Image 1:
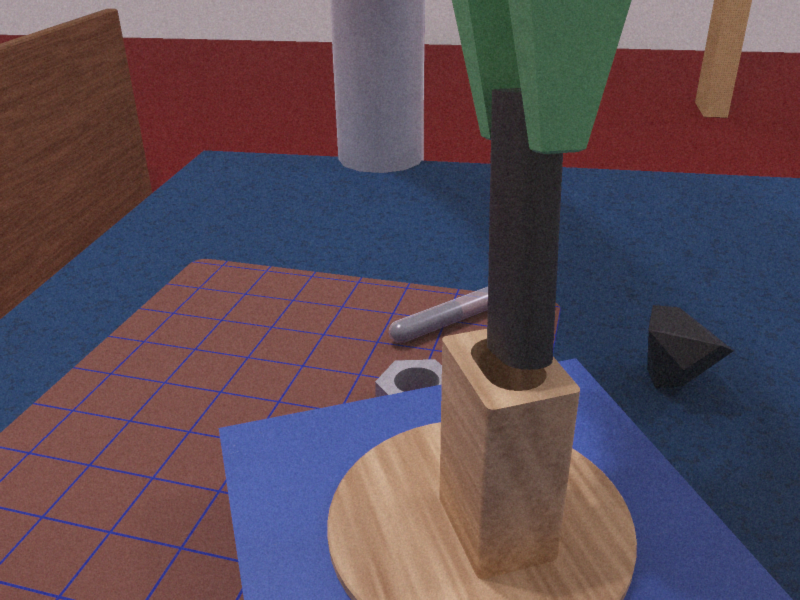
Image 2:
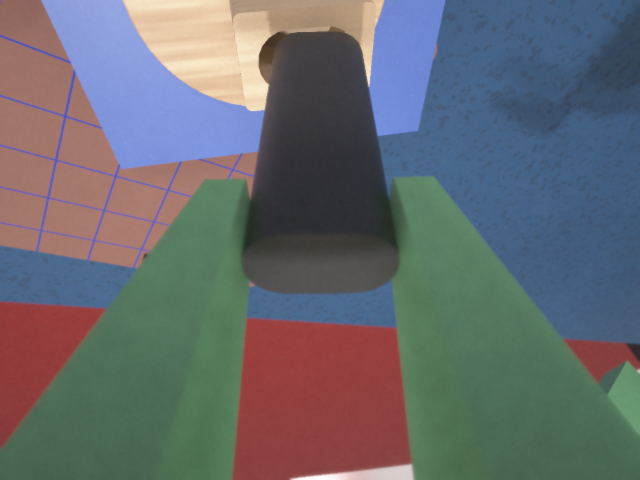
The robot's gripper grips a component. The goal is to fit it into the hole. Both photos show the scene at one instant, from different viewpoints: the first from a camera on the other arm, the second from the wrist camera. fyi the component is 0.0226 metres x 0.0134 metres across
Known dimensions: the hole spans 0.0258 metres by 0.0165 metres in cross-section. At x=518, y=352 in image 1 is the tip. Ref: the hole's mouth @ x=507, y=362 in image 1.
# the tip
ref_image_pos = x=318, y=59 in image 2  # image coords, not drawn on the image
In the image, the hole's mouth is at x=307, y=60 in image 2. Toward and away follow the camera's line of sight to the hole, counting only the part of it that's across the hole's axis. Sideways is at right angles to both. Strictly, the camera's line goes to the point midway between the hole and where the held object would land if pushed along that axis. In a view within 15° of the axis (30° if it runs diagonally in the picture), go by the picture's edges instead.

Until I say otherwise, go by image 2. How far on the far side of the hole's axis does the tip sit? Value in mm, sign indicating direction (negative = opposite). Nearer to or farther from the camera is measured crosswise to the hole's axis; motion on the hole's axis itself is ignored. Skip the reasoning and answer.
-1.3
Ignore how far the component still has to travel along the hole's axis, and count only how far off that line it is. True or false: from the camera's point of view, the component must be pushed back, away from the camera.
True
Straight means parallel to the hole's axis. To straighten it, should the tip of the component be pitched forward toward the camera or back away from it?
The tip should be pitched forward toward the camera.
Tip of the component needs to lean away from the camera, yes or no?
No
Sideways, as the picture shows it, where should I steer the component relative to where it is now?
Further left
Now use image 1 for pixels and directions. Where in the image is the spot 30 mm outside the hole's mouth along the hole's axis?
x=514, y=264
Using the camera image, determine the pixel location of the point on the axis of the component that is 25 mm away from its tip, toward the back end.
x=522, y=262
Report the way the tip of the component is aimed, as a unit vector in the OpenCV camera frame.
[0.02, 0.95, 0.32]
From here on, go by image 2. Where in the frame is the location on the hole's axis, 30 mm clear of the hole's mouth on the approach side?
x=332, y=126
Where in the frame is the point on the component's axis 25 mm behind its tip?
x=318, y=110
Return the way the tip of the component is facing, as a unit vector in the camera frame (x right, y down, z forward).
[-0.01, -0.73, 0.68]
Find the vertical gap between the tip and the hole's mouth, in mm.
4.0
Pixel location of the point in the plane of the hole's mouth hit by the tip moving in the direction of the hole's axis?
x=314, y=51
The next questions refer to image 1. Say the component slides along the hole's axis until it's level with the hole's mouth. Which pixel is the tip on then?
x=517, y=365
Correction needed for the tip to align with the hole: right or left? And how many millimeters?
2.8 mm left
